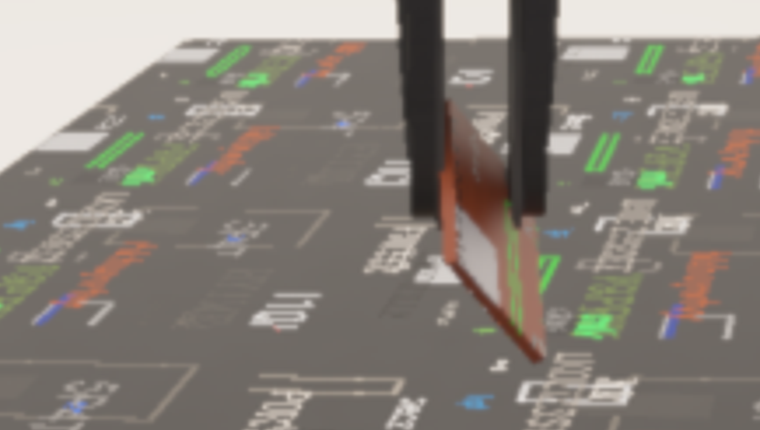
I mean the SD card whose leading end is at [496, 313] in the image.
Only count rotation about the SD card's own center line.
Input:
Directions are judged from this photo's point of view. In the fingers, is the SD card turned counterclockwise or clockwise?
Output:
counterclockwise
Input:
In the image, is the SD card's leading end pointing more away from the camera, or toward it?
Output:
toward
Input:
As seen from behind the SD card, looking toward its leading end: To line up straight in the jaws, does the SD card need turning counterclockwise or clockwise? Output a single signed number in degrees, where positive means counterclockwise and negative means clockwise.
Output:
32
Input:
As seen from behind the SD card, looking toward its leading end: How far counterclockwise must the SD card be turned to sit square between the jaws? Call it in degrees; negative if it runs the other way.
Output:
32
